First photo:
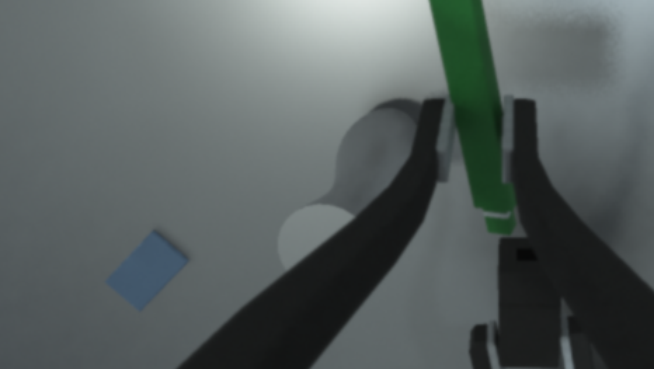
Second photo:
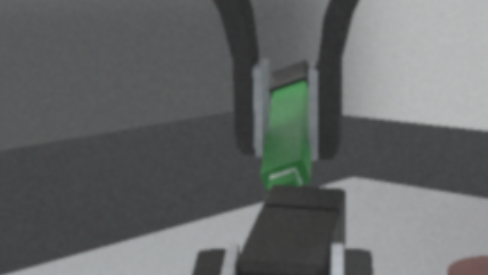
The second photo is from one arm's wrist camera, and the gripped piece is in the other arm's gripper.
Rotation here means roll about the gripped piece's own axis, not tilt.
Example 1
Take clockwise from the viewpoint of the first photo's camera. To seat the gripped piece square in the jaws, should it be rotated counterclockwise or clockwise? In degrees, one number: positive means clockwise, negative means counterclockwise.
-20
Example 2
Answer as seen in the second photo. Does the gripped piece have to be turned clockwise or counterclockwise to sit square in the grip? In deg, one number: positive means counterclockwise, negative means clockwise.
-20
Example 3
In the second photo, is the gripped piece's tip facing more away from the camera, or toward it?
Toward
